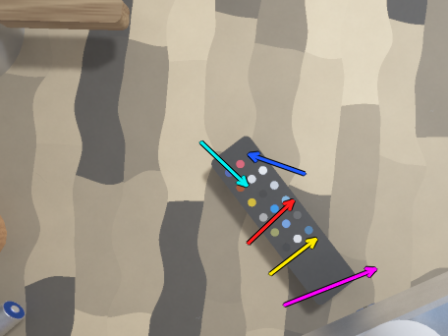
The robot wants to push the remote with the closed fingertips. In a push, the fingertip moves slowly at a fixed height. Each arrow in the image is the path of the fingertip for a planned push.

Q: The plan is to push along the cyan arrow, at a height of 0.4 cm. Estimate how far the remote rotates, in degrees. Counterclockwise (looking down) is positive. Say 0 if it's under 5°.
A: 0
